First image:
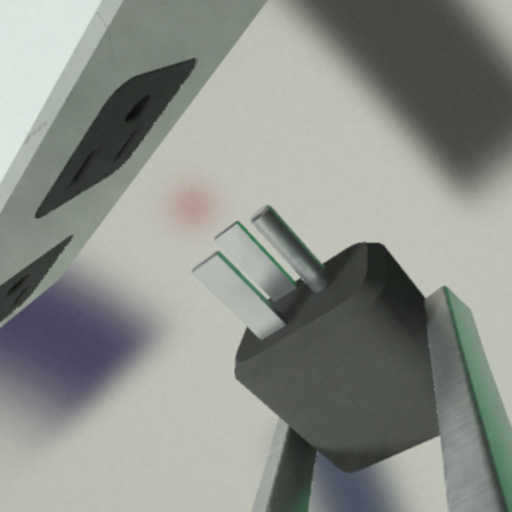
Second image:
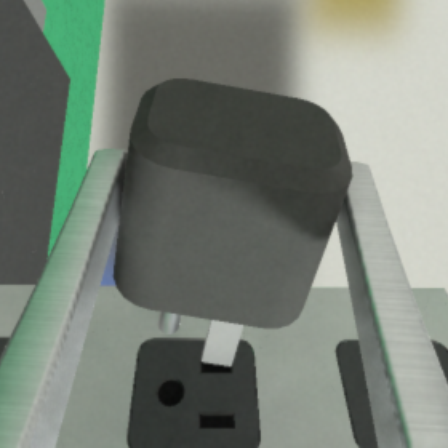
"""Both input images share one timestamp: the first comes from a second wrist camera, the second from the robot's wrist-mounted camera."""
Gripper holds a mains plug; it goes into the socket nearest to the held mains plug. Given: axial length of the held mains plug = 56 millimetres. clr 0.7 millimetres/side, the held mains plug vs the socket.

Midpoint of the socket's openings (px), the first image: [121, 134]
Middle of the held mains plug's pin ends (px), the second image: [194, 330]
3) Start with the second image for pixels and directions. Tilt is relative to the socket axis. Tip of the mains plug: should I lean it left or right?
Right.
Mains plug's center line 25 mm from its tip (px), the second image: [214, 248]
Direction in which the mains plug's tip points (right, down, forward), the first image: [-0.59, -0.71, -0.38]
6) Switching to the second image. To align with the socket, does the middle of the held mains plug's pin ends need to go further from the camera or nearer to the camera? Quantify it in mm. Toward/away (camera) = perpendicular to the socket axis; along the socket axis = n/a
0.2 mm further
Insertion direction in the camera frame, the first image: [-0.71, -0.64, -0.31]
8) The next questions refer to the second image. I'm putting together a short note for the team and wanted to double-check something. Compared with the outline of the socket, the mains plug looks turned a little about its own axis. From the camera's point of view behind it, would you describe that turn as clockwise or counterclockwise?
Clockwise
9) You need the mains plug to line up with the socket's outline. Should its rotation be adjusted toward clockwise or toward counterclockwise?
It should be adjusted toward counterclockwise.
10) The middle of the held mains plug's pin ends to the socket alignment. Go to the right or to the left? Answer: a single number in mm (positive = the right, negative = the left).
0.2
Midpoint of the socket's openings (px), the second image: [194, 391]
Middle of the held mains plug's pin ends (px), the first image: [234, 229]
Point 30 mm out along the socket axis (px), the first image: [261, 251]
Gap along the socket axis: 23.7 mm
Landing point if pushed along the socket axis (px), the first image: [121, 134]
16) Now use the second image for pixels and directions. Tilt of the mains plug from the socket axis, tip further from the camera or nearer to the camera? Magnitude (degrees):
1° nearer
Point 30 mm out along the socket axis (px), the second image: [195, 310]
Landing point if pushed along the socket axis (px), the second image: [194, 392]
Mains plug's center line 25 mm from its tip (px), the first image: [320, 320]
